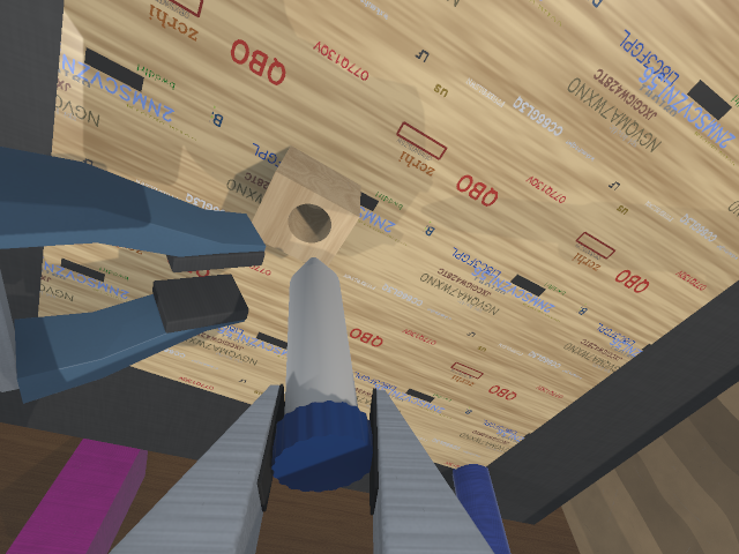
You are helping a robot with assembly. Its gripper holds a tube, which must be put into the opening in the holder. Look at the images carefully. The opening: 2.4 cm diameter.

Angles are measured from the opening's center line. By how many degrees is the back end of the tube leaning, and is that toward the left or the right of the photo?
8.0°, toward the right.
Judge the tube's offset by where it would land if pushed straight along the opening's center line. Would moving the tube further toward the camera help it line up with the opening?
Yes
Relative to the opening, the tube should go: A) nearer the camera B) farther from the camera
A
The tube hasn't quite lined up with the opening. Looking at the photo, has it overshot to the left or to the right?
It has overshot to the right.
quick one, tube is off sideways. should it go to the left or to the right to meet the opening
to the left
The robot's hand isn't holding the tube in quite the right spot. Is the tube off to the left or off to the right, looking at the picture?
It's off to the right.
